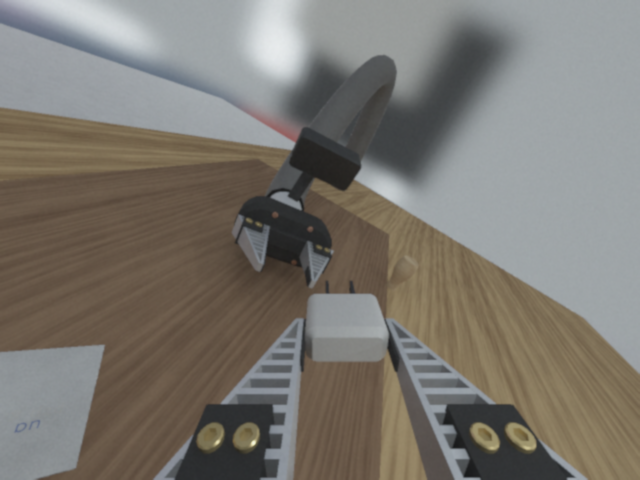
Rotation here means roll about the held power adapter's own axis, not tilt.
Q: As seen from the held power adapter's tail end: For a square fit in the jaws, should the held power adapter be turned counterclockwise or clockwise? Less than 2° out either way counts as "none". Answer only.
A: none
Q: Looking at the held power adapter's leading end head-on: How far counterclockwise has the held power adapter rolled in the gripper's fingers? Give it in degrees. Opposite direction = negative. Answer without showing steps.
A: 0
